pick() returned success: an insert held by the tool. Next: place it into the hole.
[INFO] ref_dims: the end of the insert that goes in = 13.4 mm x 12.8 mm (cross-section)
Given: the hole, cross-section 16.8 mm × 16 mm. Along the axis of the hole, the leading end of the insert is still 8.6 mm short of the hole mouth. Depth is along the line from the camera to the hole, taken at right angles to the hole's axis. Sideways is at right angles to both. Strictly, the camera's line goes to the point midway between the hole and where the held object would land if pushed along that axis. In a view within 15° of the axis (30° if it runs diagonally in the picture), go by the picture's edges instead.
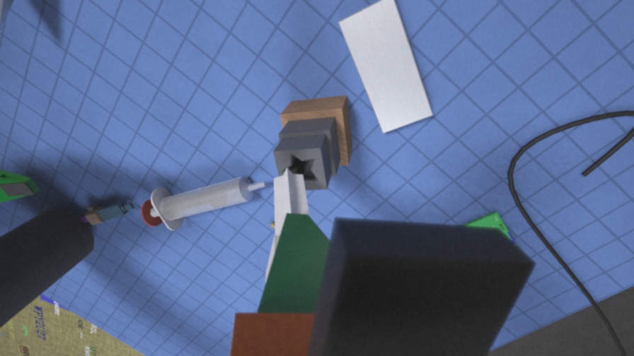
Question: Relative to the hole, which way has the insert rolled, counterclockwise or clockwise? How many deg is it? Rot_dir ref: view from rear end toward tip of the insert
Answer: Clockwise, 23 deg

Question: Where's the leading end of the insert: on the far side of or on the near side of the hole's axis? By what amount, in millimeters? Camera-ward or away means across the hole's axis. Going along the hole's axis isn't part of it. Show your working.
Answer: Tip at (288, 179), hole at (300, 170)
Gap along the axis ≈ 8.6 mm
Pushed straight in, it lands at (293, 171)
Its miss has a component of 3.6 px to the far side
Scale that way ≈ 1.78 px/mm
Offset = 3.6 / 1.78 = 2.0 mm
So: Far side, 2.0 mm

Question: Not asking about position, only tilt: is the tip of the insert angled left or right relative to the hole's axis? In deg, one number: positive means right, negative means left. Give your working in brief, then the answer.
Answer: Tip at (288, 179)
20 mm back along its center line: (291, 205)
If it were straight, that would be at (276, 202)
The difference has a component of 14.2 px right
At about 2.42 px/mm, that's 14.2 / 2.42 = 5.9 mm
Its rear end leans asin(5.9 / 20) = 17° that way, so its tip points left
So: -17

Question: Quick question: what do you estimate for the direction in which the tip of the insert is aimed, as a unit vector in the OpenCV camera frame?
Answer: [-0.12, -0.54, 0.83]

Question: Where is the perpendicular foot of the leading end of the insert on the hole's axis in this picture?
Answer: (296, 179)

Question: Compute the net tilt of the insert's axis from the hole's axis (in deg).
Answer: 17 deg
